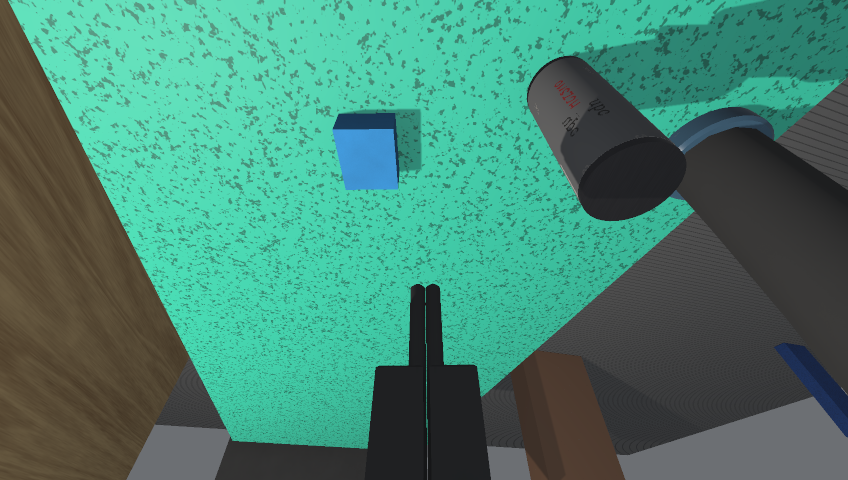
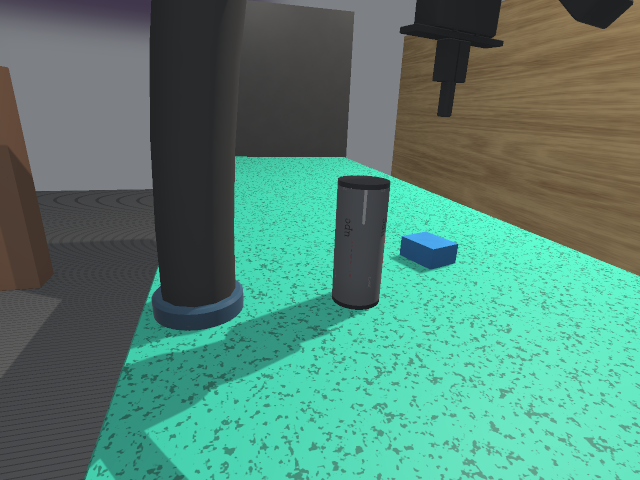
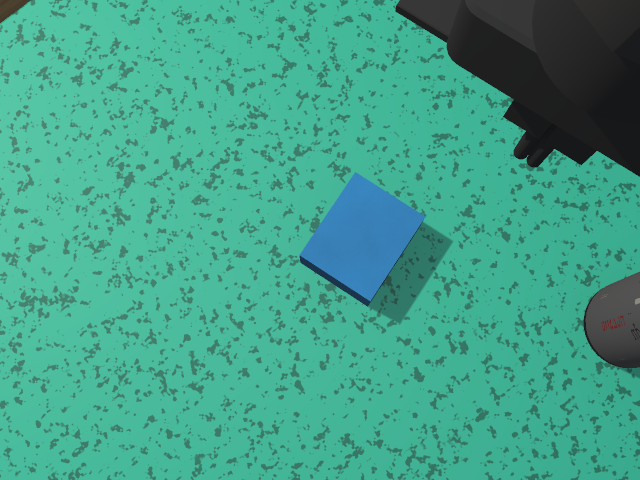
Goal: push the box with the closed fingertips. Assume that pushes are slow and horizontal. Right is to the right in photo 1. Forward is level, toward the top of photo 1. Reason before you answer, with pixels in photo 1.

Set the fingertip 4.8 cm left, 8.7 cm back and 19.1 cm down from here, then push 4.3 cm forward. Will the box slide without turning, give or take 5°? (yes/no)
Center of mass: (369, 152)
Path: (376, 189) to (371, 151)
The line of the push goes through the center of mass.
That leaves almost no lever to turn it.
Answer: yes
